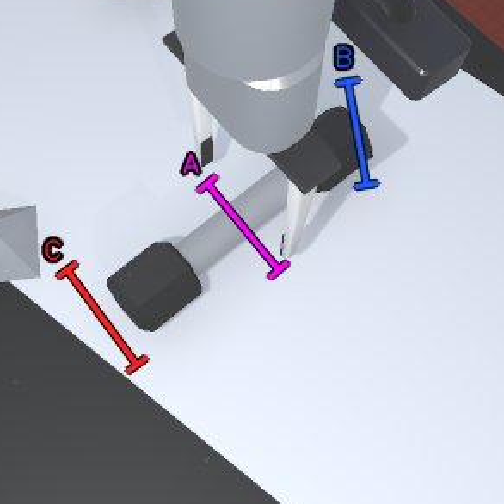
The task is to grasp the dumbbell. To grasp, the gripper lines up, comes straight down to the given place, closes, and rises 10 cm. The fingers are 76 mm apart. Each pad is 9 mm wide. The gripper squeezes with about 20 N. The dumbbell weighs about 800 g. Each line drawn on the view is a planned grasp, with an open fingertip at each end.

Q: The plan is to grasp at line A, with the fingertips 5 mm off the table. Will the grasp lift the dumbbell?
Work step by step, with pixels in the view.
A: Open fingertips: (207, 183) and (278, 270)
Way in: clear.
The fingers overlap it by 27 mm from their tips.
Width at the pads: 24 mm
Once gripped, the pads press on it head-on.
Weight: about 800 g
Center of mass: (243, 216), 1 mm horizontally from the middle of where it's gripped
The pads can hold that.
Answer: Yes
